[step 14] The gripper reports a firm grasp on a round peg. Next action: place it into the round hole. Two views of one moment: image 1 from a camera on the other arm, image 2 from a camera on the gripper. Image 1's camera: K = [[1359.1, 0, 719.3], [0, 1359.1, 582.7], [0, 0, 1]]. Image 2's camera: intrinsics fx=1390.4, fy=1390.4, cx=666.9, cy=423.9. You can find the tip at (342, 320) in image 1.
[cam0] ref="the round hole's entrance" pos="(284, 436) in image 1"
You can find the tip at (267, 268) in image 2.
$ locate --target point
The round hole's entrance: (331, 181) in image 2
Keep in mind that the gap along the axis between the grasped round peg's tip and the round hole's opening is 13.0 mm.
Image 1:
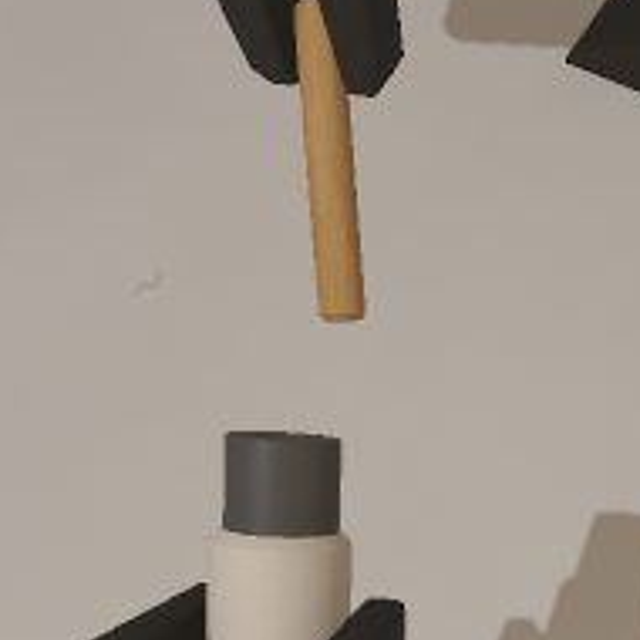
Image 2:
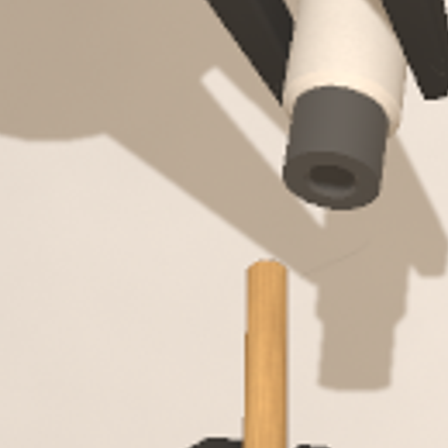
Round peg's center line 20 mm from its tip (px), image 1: (327, 125)
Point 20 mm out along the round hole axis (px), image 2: (311, 316)
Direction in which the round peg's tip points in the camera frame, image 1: [0.04, 0.99, 0.14]
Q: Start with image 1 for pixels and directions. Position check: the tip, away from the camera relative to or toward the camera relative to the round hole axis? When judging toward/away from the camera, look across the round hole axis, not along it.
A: Toward
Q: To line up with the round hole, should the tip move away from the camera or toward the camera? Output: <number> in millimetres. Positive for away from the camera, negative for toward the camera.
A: 2.9
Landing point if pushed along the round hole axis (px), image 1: (338, 442)
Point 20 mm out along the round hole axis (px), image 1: (289, 248)
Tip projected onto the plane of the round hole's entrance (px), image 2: (281, 182)
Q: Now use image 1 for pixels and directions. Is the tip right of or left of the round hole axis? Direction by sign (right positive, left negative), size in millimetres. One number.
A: 5.7
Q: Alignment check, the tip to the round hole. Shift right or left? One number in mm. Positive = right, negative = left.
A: -5.7
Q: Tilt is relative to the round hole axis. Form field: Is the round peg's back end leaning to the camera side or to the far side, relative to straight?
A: The back end leans 4° to the far side.
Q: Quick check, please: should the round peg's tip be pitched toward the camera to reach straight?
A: No
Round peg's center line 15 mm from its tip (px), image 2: (266, 374)
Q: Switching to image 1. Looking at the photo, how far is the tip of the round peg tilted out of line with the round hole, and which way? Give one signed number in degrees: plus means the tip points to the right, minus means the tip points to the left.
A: 6°
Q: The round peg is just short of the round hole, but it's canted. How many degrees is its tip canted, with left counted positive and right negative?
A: -6°
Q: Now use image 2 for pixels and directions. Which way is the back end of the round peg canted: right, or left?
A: It's canted right.
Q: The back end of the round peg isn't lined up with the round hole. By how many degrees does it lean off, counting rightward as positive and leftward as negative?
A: +7°
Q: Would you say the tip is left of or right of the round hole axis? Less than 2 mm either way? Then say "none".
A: Left
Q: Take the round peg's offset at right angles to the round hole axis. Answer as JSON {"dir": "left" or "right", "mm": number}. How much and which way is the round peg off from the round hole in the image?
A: {"dir": "left", "mm": 6.0}
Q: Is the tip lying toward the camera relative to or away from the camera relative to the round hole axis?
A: Away
